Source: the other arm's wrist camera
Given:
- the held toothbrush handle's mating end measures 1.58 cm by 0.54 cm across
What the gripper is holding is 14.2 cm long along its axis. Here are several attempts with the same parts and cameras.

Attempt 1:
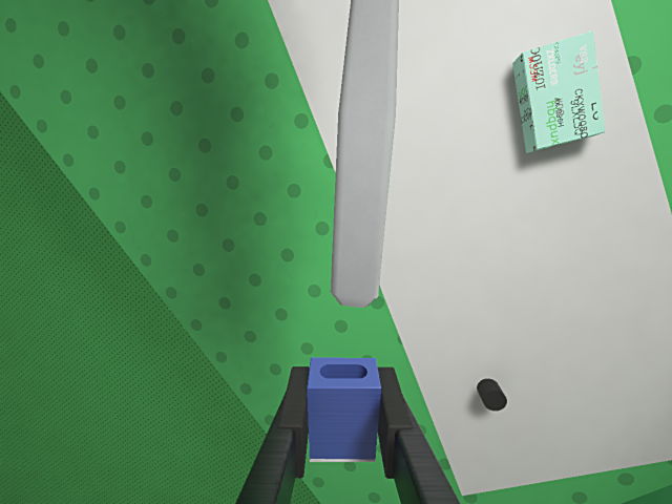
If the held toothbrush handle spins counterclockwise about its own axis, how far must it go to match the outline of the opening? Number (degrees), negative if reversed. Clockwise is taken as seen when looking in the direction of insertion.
9
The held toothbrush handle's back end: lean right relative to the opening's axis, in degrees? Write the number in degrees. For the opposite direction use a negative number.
2

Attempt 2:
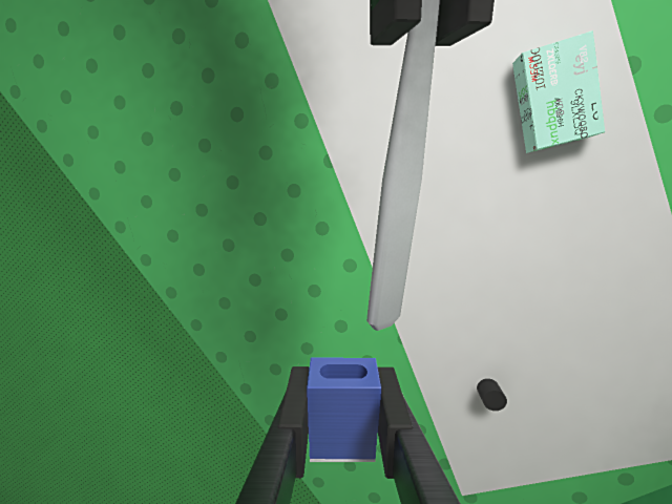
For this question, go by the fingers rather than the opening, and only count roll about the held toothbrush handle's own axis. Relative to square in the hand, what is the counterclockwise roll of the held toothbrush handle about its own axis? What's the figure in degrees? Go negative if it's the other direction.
20
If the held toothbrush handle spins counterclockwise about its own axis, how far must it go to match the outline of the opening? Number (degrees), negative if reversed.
-32
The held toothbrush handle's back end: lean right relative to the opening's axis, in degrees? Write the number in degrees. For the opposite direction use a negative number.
3

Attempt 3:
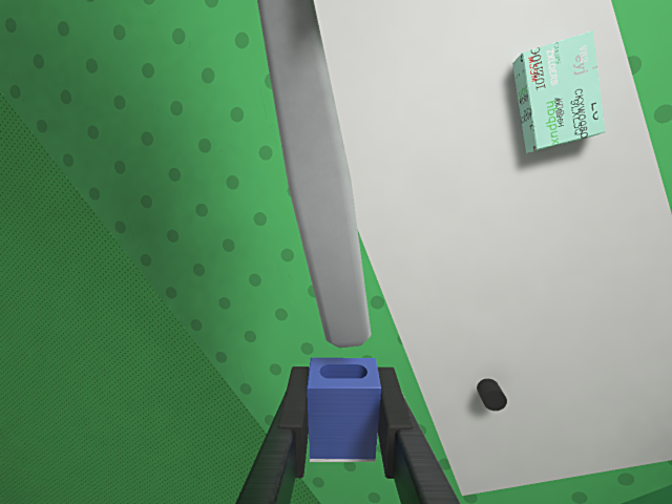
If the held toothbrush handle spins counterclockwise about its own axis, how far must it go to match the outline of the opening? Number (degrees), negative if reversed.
1
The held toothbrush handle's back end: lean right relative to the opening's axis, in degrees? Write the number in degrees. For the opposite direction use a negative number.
-9

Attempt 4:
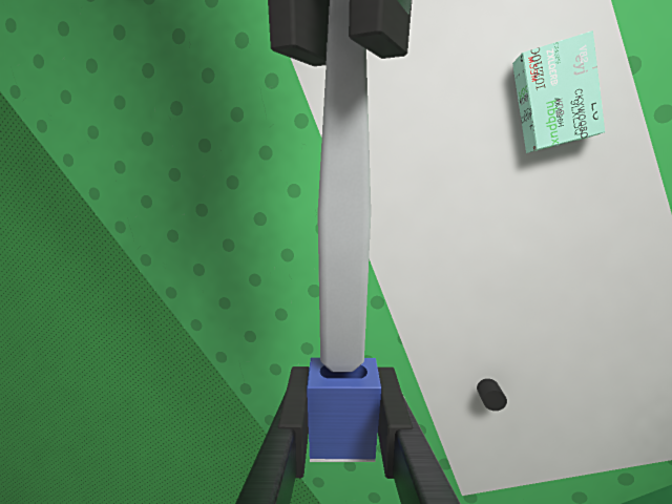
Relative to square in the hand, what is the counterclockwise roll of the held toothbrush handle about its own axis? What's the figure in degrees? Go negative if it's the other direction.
29
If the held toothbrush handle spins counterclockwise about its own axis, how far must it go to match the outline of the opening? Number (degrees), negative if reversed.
0
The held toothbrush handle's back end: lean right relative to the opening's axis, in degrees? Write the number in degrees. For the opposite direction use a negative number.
0
